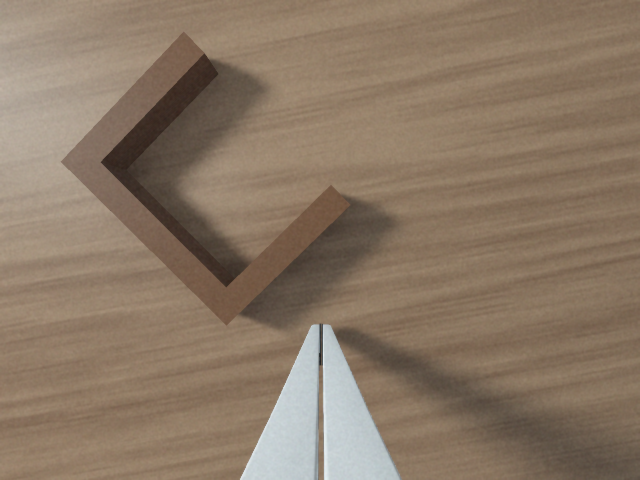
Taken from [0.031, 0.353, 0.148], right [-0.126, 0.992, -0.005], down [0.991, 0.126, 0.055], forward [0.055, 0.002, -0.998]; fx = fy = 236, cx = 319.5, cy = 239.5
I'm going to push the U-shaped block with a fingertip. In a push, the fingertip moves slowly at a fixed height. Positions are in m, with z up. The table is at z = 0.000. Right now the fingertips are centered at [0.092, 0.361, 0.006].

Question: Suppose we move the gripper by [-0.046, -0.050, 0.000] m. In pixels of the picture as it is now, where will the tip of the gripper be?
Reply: [247, 243]

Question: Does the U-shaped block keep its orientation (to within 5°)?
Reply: Yes

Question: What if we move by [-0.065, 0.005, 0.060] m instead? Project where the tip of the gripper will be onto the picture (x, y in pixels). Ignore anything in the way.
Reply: [359, 222]

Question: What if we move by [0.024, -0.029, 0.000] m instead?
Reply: [269, 361]
